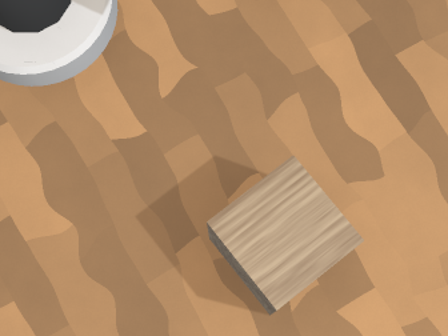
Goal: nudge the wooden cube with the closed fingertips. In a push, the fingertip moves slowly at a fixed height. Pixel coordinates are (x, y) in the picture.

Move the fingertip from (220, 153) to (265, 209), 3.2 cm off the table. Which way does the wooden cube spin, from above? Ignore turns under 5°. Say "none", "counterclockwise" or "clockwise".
none
